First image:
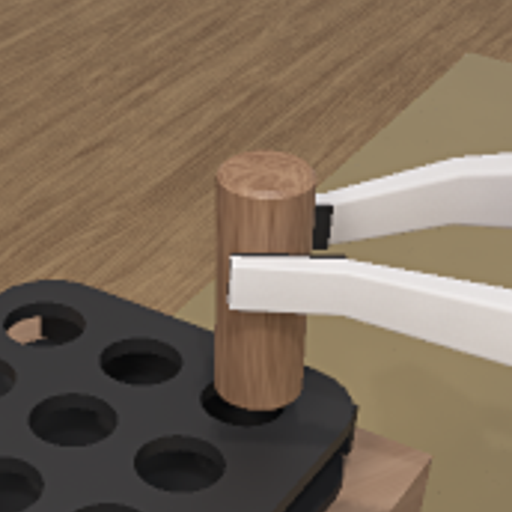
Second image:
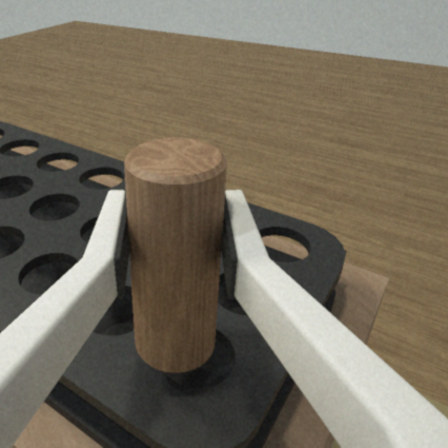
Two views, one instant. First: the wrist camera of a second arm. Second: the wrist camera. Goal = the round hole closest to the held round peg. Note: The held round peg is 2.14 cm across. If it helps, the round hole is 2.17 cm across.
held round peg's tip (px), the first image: [258, 387]
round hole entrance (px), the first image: [243, 400]
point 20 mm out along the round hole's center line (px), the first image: [248, 331]
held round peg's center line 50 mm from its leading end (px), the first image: [266, 193]
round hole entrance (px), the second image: [197, 354]
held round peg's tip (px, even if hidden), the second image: [174, 342]
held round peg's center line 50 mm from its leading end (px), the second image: [175, 176]
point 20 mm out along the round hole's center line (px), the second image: [198, 303]
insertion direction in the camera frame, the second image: [0.02, 0.85, 0.53]
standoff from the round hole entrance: 8.2 mm
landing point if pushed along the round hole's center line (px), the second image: [174, 361]
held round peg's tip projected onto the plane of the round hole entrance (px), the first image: [256, 415]
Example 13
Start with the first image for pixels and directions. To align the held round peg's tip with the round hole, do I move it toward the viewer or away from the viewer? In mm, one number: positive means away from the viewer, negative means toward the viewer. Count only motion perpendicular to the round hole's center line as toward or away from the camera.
5.9
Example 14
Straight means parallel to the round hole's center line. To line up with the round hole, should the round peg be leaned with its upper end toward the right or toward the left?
Its upper end should be leaned toward the right.
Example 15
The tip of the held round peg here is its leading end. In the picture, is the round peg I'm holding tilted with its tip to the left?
No
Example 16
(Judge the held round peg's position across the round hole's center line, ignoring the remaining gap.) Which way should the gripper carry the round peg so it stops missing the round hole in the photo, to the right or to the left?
It should carry it to the left.
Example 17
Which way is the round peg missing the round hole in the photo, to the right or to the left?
It's missing it to the right.
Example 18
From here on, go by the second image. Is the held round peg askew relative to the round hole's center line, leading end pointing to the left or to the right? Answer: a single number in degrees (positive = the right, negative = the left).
-0.3
